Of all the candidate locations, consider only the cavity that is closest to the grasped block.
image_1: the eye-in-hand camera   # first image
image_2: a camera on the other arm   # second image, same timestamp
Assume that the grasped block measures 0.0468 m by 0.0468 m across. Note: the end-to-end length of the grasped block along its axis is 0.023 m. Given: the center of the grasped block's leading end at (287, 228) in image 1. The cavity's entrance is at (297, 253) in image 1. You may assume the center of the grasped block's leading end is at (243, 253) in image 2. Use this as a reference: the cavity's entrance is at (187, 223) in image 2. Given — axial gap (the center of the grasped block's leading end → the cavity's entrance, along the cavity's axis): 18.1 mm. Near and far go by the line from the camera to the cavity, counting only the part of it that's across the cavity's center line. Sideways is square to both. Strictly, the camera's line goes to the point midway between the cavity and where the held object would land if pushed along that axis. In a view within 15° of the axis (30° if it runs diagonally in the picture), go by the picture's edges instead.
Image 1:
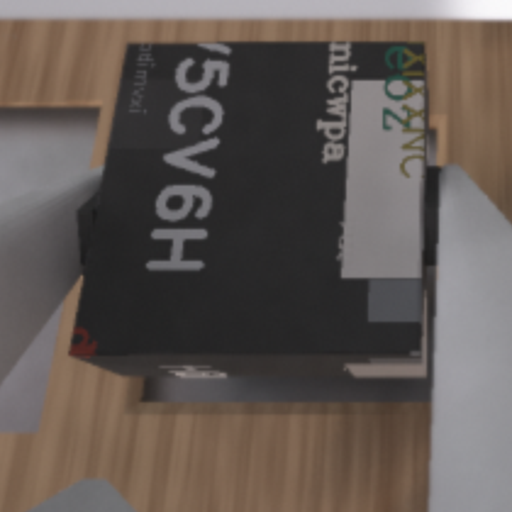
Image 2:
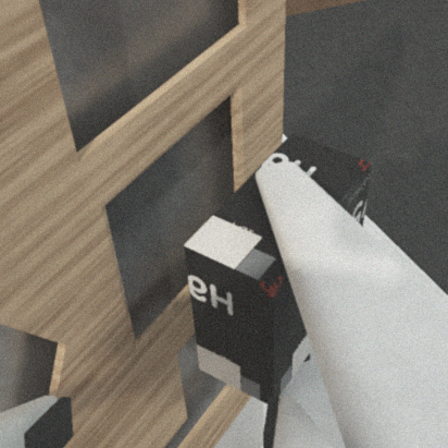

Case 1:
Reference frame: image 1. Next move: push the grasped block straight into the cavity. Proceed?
Yes. It's lined up and straight, so slide it straight in.
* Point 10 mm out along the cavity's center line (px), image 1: (288, 238)
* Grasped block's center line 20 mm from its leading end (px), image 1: (264, 190)
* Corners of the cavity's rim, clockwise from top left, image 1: (178, 124), (437, 124), (435, 401), (136, 401)
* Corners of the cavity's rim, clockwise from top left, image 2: (108, 207), (237, 92), (242, 233), (139, 346)
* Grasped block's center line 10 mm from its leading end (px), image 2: (276, 268)
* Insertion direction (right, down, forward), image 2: [-0.87, -0.40, 0.29]
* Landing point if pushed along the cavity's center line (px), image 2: (186, 227)
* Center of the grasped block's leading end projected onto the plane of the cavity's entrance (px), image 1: (303, 255)

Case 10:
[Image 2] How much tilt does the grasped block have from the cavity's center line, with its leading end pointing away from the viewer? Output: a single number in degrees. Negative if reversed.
0
